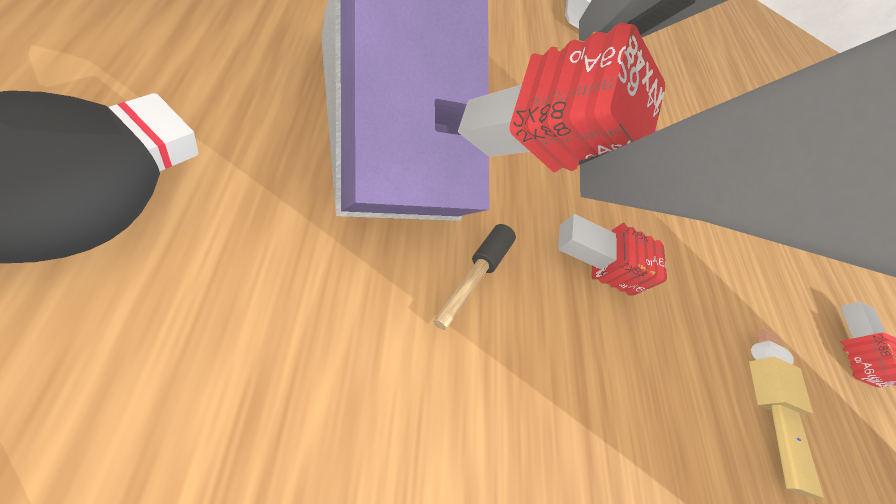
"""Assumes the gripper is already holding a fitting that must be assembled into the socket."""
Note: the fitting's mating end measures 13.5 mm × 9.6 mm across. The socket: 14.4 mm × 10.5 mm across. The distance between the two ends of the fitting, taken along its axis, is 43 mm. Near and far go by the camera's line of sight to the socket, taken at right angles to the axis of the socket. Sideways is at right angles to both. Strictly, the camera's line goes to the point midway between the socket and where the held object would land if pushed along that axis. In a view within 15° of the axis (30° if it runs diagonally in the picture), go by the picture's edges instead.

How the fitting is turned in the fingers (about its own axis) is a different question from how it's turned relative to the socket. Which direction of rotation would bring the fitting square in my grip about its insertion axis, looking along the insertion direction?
Counterclockwise

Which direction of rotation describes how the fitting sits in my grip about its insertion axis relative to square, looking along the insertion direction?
Clockwise

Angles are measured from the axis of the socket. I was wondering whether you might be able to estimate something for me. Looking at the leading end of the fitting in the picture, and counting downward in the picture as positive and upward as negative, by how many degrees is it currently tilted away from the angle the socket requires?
-14°

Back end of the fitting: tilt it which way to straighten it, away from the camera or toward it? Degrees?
Toward the camera, 10°

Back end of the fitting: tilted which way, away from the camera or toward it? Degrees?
Away from the camera, 10°

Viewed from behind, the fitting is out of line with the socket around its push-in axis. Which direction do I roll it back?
Counterclockwise

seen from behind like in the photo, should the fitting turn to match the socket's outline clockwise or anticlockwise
anticlockwise

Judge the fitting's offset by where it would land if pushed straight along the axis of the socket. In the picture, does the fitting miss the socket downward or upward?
It misses downward in the picture.

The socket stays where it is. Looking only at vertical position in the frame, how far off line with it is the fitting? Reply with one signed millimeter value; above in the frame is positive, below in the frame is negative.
-6.4 mm

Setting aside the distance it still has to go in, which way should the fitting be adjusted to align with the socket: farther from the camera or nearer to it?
Farther

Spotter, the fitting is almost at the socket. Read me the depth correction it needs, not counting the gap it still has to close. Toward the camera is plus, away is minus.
-8.6 mm

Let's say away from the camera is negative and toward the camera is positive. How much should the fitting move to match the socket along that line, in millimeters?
-8.6 mm
